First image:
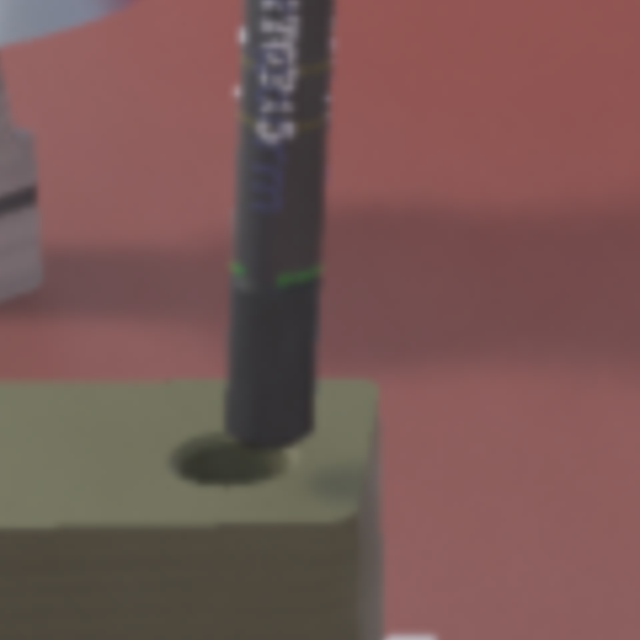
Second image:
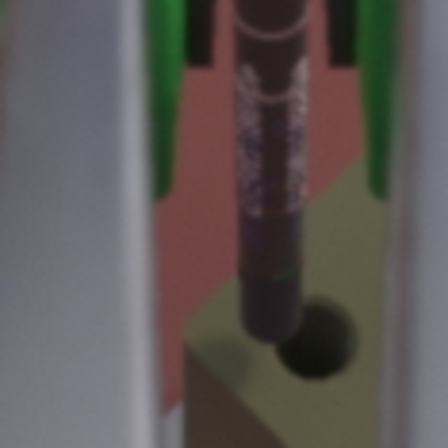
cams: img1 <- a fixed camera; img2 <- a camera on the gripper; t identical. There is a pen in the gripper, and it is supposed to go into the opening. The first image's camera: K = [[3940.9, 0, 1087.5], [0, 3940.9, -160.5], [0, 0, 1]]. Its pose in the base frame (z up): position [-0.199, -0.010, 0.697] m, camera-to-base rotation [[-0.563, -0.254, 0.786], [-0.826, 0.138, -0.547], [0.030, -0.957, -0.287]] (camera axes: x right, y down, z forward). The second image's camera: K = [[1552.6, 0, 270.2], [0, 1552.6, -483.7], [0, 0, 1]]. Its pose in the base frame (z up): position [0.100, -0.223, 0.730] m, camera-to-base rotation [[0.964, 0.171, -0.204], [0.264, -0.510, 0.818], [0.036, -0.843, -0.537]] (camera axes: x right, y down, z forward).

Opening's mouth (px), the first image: x=234, y=457
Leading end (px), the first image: x=268, y=437
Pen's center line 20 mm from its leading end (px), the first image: x=279, y=208
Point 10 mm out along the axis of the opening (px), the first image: x=230, y=346
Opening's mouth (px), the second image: x=313, y=338
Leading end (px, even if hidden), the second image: x=270, y=316
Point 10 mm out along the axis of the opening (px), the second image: x=317, y=288
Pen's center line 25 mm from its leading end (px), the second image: x=270, y=197
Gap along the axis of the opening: 3.6 mm
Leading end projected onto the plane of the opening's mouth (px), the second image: x=269, y=334
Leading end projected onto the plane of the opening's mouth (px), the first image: x=269, y=477

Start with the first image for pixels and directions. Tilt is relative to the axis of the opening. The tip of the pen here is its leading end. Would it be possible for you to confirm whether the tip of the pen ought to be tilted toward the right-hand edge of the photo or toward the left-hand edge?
It ought to be tilted toward the right-hand edge.

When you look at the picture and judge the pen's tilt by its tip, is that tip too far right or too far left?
The tip is too far left.

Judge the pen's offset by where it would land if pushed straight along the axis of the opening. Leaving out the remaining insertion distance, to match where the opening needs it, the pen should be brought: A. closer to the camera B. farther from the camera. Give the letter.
B

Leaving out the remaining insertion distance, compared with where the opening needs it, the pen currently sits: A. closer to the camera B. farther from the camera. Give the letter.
A
